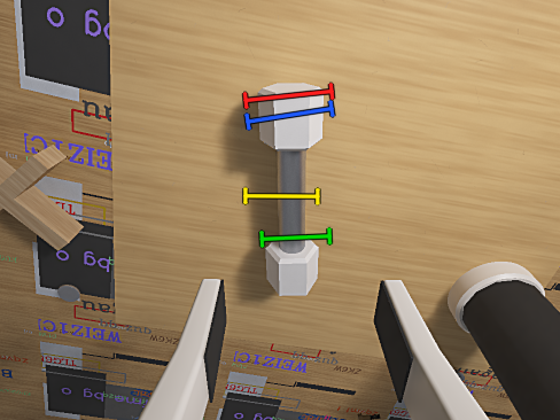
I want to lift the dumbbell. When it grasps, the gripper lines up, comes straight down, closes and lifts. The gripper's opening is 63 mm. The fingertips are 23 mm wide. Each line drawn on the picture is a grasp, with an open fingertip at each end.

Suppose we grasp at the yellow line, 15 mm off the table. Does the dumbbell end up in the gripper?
Yes.
